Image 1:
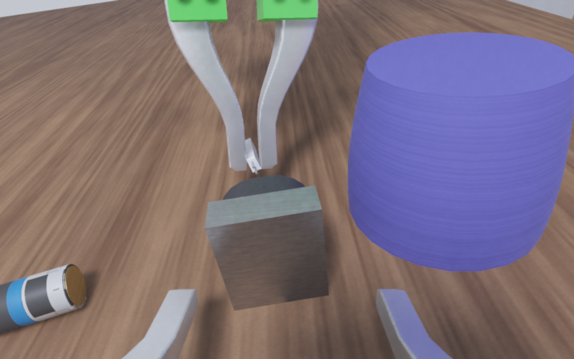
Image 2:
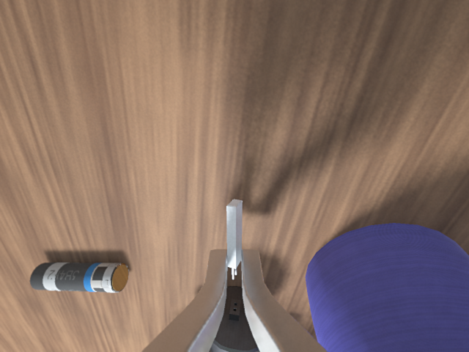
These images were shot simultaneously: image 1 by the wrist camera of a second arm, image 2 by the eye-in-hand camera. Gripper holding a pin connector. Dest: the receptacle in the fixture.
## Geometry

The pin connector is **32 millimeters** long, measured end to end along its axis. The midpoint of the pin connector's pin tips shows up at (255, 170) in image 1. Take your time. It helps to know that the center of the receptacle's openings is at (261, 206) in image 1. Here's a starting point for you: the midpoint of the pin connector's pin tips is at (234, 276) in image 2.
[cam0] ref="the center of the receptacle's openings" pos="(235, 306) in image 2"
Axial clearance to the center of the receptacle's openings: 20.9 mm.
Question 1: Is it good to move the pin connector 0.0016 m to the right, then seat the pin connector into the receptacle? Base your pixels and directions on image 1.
Not yet. Swing the pin connector's back end 4° to the right and 12° nearer to the camera, pivoting on its tip. Turn it 15° anticlockwise, as seen from its back end. Then make that move, and guide it straight in.
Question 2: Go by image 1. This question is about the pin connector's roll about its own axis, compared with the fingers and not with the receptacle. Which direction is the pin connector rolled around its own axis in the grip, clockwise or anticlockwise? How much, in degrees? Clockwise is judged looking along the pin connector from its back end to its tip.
Unclear from this view: probably between 48° clockwise and 18° clockwise. A closer look or another angle would help.
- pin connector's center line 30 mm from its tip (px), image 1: (249, 146)
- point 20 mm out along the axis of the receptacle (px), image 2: (238, 277)
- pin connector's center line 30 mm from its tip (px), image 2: (234, 207)
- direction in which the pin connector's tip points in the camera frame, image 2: [0.00, 0.95, 0.31]
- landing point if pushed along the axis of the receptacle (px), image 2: (231, 307)
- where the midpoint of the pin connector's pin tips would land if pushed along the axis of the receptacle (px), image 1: (256, 206)
